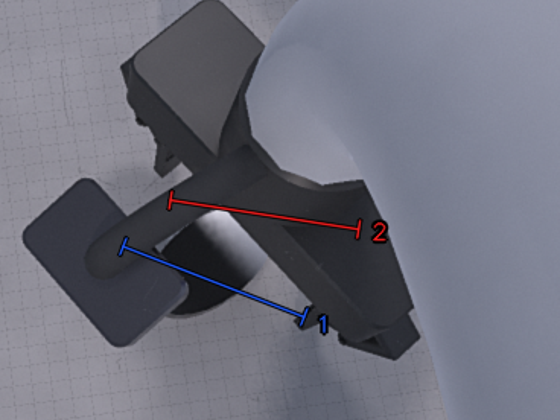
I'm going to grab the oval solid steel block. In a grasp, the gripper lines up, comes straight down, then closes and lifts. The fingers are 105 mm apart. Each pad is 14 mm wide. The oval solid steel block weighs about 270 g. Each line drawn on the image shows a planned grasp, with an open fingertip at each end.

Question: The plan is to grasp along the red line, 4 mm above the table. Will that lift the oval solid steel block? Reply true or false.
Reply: false
